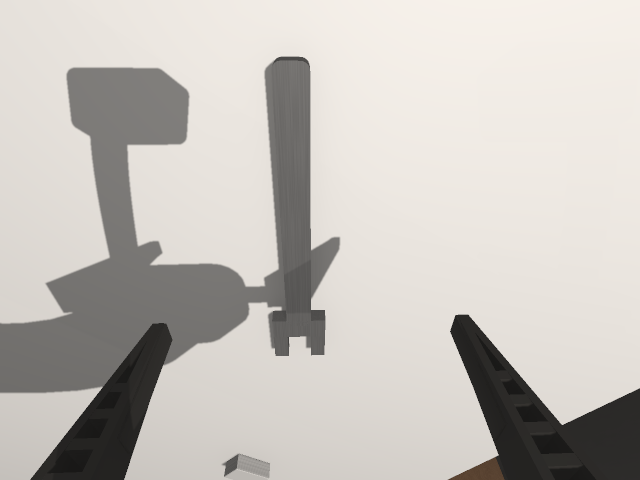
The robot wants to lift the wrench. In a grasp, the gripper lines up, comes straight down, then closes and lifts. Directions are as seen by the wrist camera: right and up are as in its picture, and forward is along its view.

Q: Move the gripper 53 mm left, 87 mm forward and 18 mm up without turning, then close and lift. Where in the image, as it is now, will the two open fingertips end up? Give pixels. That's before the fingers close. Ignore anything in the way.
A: [141, 260] and [304, 256]

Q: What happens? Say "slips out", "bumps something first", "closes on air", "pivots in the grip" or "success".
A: bumps something first
